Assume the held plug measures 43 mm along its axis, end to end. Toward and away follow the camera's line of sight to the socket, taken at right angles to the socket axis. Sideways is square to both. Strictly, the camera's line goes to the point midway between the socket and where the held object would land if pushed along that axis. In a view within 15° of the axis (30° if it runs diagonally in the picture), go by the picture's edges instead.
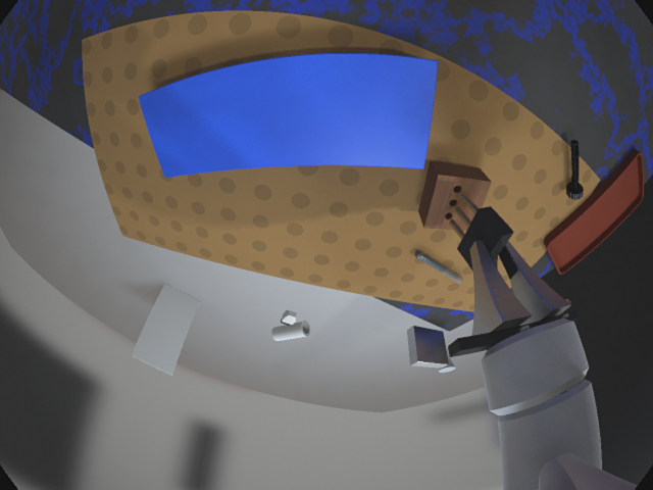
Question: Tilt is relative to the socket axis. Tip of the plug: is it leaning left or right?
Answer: Left.

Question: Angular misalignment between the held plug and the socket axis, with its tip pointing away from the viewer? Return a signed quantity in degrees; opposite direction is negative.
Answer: -18

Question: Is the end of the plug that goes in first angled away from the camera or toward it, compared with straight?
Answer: toward
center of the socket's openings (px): (453, 203)
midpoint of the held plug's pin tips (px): (456, 209)
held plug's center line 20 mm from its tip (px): (473, 228)
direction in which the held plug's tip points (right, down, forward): [-0.28, -0.72, 0.63]
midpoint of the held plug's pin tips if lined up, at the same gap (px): (456, 209)
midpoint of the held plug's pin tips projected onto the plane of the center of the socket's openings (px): (453, 203)
